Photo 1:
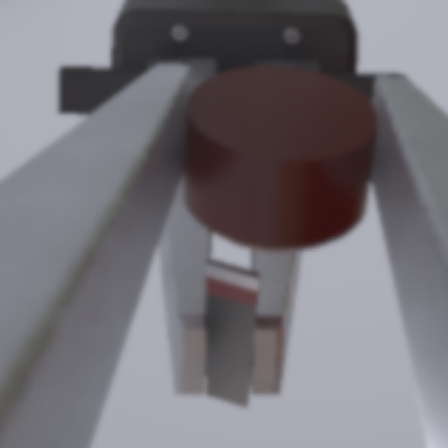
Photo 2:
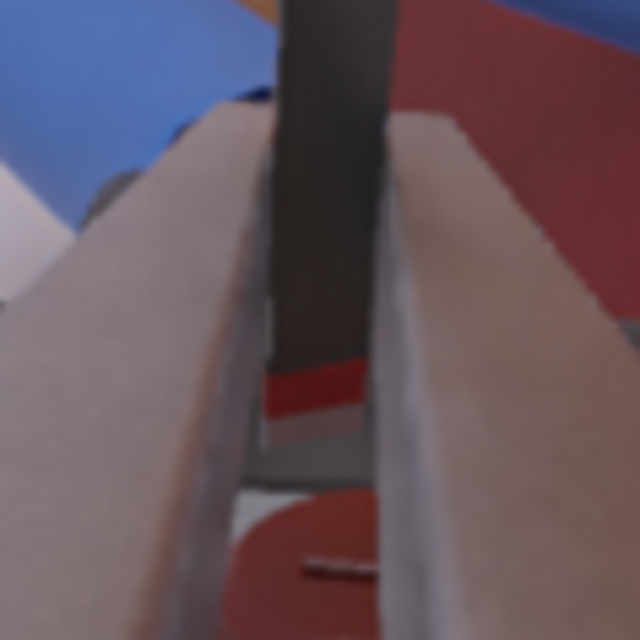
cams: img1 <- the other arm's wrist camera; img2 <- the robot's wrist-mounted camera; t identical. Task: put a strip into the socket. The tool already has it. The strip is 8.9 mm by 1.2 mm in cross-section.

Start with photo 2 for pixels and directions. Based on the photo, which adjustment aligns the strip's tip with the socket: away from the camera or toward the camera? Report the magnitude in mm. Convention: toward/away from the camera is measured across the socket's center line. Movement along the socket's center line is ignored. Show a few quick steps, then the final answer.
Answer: Tip at (312, 433), socket at (359, 573)
Gap along the axis ≈ 14.6 mm
Pushed straight in, it lands at (309, 582)
Its miss has a component of 10.0 px toward the camera
Scale that way ≈ 6.42 px/mm
Offset = 10.0 / 6.42 = 1.6 mm
Answer: away, 1.6 mm

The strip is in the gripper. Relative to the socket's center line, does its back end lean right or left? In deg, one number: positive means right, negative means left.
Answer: 2

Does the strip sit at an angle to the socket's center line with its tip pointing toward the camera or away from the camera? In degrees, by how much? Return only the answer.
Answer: away, 27 degrees

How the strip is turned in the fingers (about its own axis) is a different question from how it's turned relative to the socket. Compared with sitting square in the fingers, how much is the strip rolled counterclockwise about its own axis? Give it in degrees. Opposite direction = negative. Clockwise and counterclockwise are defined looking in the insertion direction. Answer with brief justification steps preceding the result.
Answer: Across its tip, its midline runs from (263, 443) to (360, 424)
Square in the fingers, that would run from (262, 430) to (362, 437)
So it's rolled about 17° counterclockwise
Answer: 17

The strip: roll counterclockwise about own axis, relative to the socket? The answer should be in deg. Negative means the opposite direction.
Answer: 22
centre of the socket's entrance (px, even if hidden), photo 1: (268, 195)
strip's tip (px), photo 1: (233, 268)
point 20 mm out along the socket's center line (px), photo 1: (258, 304)
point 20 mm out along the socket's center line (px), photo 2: (363, 371)
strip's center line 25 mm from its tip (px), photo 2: (323, 249)
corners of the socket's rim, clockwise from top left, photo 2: (305, 561), (416, 570), (414, 586), (302, 576)
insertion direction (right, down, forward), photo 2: [-0.02, 0.98, 0.19]
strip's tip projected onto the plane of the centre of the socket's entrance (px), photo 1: (239, 188)
